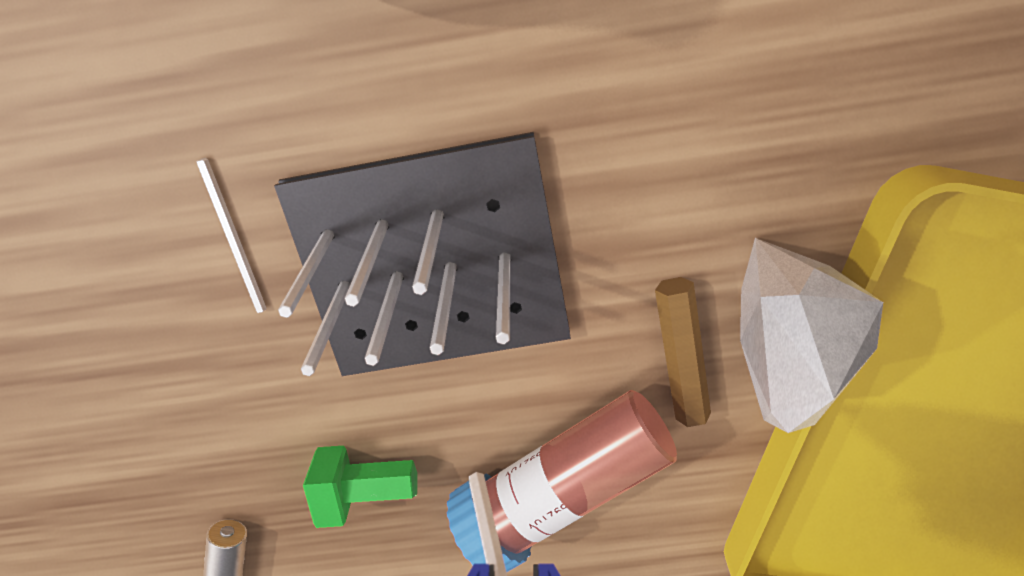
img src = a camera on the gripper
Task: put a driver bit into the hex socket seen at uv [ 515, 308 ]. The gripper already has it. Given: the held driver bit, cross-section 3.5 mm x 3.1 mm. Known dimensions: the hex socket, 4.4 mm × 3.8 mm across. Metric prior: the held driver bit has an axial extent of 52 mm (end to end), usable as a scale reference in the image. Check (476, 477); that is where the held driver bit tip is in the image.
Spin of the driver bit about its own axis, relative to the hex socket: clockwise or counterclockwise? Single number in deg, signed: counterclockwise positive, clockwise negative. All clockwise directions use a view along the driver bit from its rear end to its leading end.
-11

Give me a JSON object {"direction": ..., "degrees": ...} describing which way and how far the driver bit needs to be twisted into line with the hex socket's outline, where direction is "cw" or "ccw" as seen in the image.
{"direction": "ccw", "degrees": 11}

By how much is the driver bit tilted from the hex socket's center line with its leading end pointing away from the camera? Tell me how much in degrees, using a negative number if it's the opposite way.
-7

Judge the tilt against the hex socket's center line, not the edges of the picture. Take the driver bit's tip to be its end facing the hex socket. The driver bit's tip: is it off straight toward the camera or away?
Toward, by 7°.

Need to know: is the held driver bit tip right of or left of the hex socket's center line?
Left

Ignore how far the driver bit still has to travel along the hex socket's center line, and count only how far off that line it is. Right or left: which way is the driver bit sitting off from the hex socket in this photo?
left

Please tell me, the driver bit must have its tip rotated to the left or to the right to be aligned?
To the right.

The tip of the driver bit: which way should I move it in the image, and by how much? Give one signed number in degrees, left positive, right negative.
-12°

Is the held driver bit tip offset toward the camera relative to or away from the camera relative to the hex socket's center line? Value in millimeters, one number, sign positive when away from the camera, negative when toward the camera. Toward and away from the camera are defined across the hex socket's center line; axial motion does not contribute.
-6

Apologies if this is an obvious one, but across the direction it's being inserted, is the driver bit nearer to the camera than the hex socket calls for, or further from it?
nearer

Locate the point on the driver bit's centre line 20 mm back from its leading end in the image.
(494, 557)

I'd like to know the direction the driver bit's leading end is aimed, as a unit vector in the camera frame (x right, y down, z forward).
[-0.21, -0.56, 0.80]

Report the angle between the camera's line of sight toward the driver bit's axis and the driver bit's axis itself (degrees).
50 degrees

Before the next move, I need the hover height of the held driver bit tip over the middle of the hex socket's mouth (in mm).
86 mm

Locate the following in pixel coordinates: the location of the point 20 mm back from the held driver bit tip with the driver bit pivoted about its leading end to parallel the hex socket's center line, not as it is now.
(471, 549)

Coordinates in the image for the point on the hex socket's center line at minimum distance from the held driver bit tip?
(516, 500)

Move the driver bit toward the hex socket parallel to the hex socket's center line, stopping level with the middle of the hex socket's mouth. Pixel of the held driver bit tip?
(488, 289)

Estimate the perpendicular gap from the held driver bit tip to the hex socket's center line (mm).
11 mm
